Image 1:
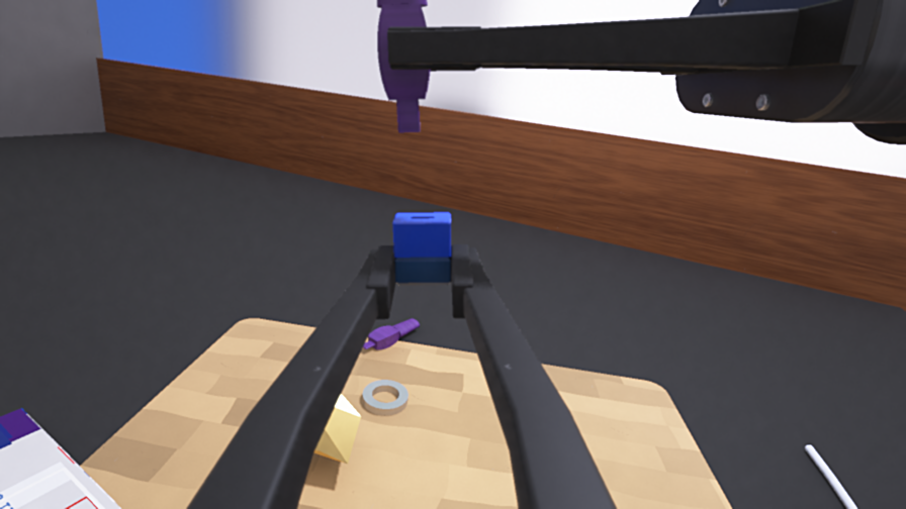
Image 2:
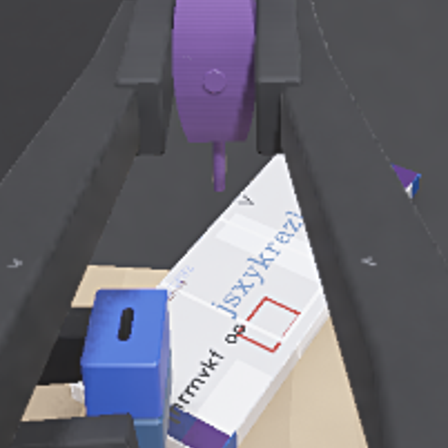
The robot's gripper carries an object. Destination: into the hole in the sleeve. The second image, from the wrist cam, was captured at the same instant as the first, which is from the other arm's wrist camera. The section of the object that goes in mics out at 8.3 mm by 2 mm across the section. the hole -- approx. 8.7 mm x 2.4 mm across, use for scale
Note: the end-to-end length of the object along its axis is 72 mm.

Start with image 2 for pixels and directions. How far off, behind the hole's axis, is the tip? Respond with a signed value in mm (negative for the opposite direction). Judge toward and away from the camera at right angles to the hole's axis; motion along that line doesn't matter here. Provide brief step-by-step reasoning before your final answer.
Image 2: tip at x=219, y=179, hole at x=126, y=324
Image 1: tip at x=409, y=132, hole at x=422, y=217
Let g be the gap along the axis, d the offset away from image 2's camera, and s the offset to the right in image 2
s ≈ 18.2 mm
In image 2 it looks 22.3 mm out along the axis: 0.75 g + 0.66 d - 0.04 s = 22.3
In image 1 it looks -4.1 mm across the axis (right is positive): -1.0 d - 0.06 s = -4.1
Solving: g = 28.1 mm, d = 3.0 mm
Final answer: 3.0
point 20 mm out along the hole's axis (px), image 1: x=420, y=161
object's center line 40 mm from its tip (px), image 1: x=402, y=13
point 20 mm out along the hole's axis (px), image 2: x=118, y=235
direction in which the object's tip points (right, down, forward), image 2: [0.01, 0.92, 0.40]
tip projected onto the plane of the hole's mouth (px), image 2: x=223, y=305
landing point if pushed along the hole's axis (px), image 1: x=411, y=205
